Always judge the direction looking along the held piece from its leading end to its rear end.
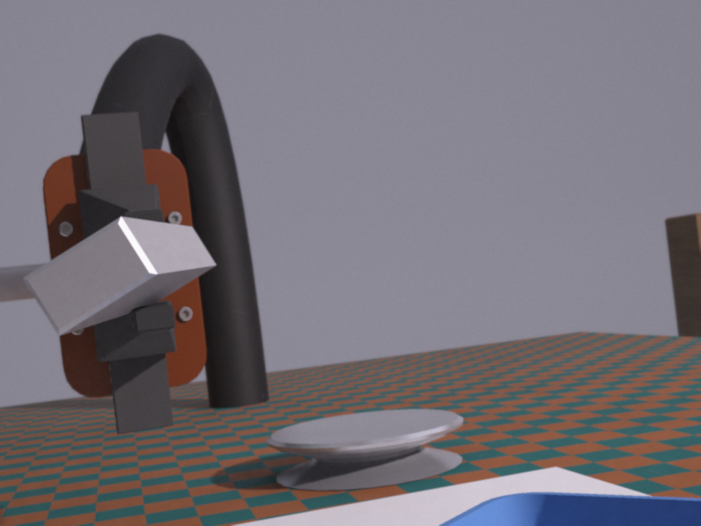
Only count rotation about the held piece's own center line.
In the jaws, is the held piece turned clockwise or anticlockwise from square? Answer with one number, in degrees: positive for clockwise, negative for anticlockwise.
-26
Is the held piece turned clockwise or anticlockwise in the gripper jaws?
anticlockwise
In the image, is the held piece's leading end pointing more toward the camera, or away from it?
toward
